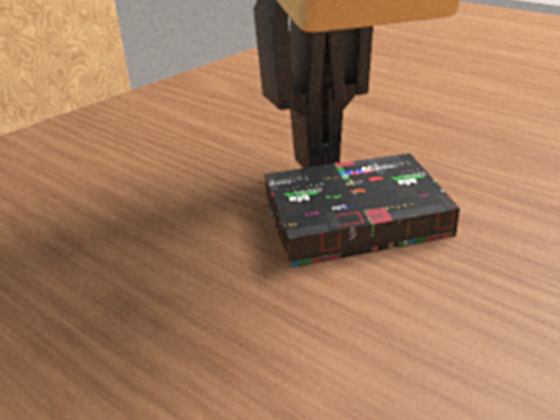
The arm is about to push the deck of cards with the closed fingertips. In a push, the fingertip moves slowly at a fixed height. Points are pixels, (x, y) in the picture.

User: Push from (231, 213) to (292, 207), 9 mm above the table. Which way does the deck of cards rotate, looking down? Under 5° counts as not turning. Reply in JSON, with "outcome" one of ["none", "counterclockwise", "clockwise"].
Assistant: {"outcome": "none"}
